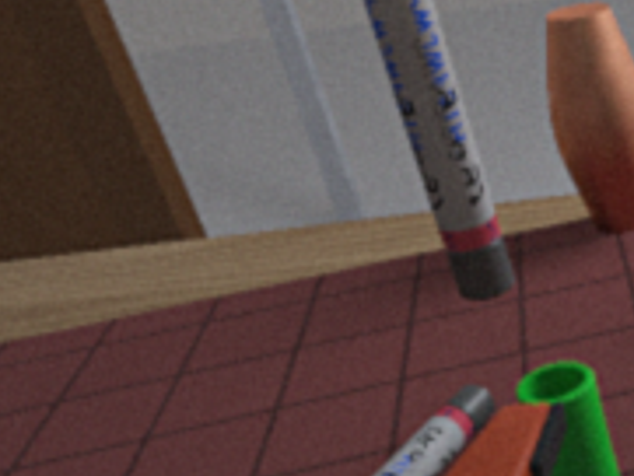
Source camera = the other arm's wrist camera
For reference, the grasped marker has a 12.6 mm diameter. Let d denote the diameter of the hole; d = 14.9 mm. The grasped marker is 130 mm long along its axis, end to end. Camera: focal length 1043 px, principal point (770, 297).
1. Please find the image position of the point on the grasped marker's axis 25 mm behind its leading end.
(456, 188)
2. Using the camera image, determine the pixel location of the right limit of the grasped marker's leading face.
(511, 283)
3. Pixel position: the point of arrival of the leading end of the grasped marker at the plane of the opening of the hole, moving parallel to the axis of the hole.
(517, 389)
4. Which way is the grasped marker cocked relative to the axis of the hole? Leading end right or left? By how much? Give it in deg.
right, 1°
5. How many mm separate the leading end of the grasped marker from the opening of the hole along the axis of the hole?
27.3 mm
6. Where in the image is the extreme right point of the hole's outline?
(584, 373)
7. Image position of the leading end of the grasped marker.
(488, 290)
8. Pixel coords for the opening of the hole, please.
(554, 382)
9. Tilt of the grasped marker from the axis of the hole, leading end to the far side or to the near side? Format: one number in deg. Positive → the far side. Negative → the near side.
0
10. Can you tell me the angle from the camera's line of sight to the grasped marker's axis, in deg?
65°
